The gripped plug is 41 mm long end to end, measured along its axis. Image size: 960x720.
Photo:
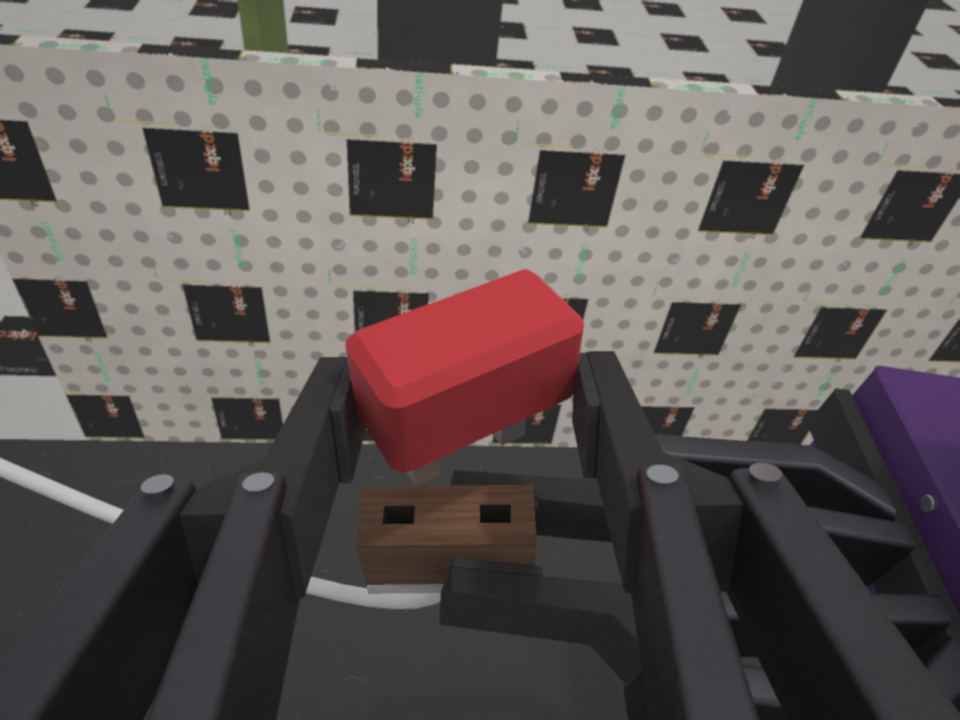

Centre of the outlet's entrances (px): [447, 514]
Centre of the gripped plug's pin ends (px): [467, 455]
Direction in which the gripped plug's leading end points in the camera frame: [-0.01, 0.70, 0.71]
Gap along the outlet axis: 9.4 mm
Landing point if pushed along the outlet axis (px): [468, 479]
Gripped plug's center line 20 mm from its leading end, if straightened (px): [464, 396]
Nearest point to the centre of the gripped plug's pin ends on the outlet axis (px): [445, 490]
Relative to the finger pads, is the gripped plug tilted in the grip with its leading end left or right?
Left
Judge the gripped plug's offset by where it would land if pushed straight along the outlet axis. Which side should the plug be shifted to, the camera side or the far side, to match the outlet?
The camera side, 9.1 mm.
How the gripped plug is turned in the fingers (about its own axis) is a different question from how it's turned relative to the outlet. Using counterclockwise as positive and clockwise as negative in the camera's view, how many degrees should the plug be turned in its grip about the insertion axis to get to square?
-30°
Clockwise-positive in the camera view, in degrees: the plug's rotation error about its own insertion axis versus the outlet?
-30°
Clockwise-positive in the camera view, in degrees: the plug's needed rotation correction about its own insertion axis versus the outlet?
30°
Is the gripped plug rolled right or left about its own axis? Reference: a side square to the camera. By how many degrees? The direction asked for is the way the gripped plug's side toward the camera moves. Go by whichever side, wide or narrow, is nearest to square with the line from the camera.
29° right
